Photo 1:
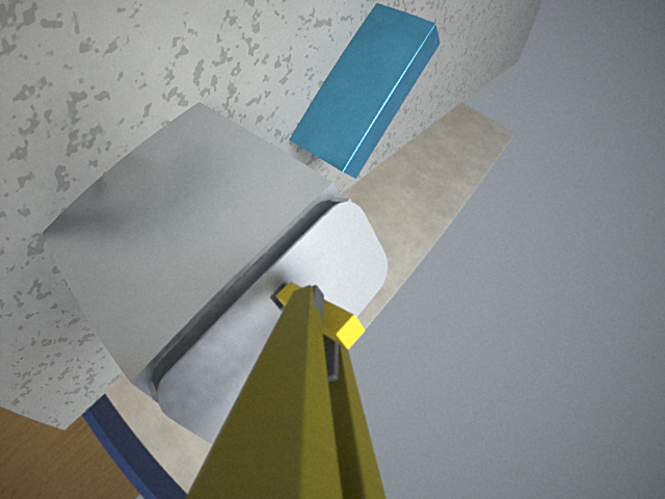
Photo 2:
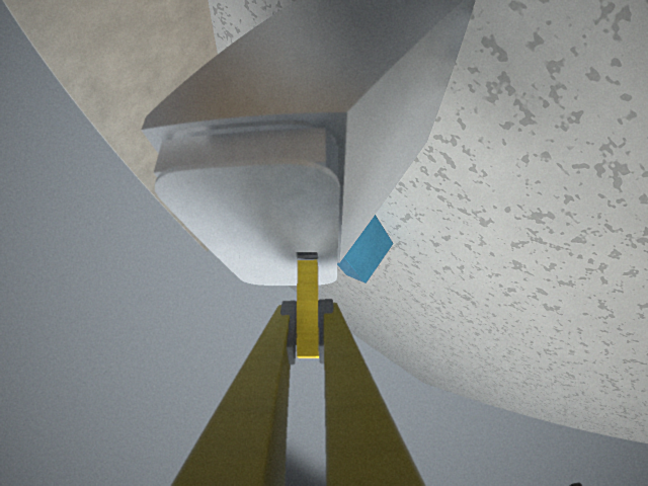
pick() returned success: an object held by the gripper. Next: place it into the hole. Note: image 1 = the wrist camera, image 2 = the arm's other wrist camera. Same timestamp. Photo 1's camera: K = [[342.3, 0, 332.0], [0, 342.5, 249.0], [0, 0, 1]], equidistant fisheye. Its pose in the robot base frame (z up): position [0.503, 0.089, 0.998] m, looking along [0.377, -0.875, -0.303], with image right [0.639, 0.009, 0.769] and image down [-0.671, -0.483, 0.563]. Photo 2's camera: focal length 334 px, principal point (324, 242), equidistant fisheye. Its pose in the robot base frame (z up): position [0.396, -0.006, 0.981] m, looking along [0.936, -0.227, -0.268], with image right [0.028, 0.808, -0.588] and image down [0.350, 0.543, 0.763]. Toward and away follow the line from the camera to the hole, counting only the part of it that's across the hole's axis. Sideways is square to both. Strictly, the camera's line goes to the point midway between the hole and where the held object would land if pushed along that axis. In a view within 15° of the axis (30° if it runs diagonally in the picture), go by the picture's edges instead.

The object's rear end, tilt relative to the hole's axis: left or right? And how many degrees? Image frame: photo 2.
0°

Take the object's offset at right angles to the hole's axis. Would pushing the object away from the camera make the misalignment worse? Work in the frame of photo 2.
Yes

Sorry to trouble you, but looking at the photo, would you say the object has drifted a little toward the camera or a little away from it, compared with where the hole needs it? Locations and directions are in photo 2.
away

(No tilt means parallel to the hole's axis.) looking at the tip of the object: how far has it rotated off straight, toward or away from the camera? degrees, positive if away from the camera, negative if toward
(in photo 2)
+2°

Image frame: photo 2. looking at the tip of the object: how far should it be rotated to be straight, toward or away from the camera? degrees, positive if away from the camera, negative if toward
-2°
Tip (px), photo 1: (288, 295)
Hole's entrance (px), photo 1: (283, 296)
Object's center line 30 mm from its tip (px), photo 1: (333, 321)
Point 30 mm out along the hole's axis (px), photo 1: (328, 320)
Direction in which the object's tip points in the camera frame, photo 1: [-0.59, -0.19, 0.78]
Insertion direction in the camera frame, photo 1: [-0.62, -0.17, 0.76]
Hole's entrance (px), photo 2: (307, 255)
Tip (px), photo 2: (307, 263)
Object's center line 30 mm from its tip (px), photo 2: (308, 334)
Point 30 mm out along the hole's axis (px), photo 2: (306, 326)
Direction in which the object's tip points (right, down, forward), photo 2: [-0.02, -0.92, 0.39]
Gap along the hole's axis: 3 mm
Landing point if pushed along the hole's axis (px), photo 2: (307, 256)
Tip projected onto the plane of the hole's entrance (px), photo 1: (284, 293)

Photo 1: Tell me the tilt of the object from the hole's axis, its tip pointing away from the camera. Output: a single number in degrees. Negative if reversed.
1

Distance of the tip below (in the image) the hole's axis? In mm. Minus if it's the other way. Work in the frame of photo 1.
-1
